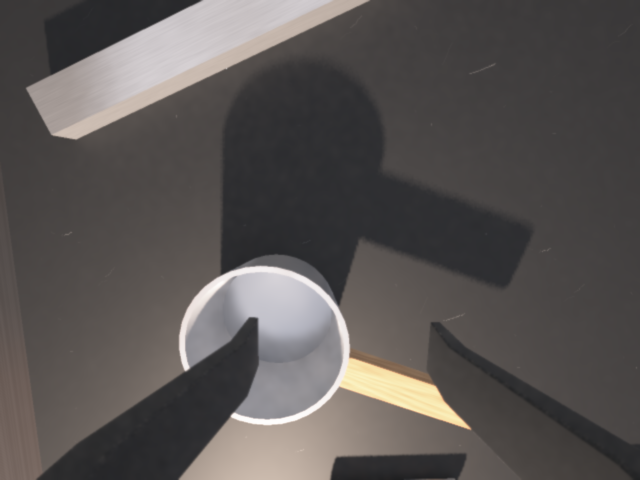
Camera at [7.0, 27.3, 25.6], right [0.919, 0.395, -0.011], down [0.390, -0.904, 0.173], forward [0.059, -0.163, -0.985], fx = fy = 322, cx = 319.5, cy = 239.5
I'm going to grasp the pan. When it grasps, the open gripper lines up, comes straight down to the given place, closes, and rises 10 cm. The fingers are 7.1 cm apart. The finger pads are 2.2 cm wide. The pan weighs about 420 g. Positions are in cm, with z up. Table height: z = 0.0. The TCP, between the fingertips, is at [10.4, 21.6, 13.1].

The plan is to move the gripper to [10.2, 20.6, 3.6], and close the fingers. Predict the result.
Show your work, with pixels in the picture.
Open fingertips: [277, 288] and [376, 291]
Their height above the table: 3.6 cm
Way in: clear.
The fingers overlap it by 2.7 cm from their tips.
Width at the pads: 2.3 cm
Once gripped, the pads press on it about 5° from head-on.
Weight: about 420 g
Center of mass: [284, 328], 4.7 cm horizontally from the middle of where it's gripped
The pads can hold that.
Answer: It's held firmly, and lifts cleanly.
